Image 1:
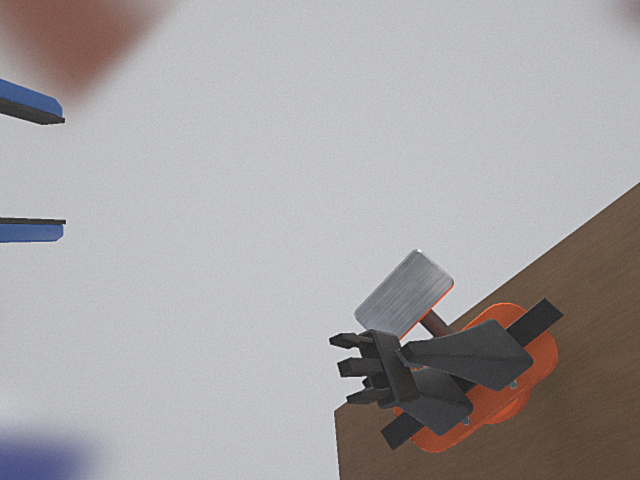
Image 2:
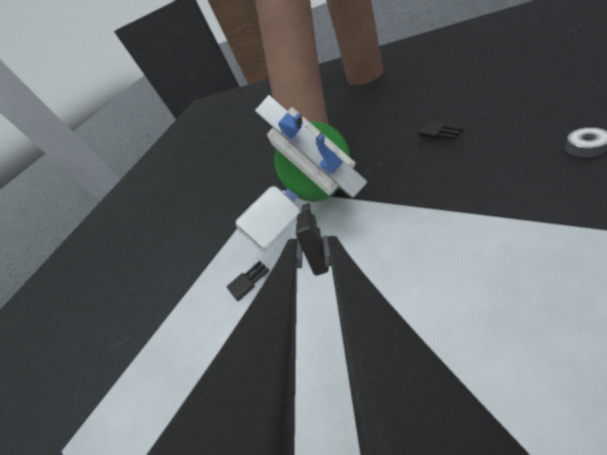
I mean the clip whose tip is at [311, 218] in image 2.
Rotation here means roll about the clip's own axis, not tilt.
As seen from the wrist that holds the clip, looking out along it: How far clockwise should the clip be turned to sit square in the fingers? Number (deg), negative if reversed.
18
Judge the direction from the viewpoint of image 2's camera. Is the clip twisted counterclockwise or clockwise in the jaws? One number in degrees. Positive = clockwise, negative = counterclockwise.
-18
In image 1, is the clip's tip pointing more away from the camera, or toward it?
Toward
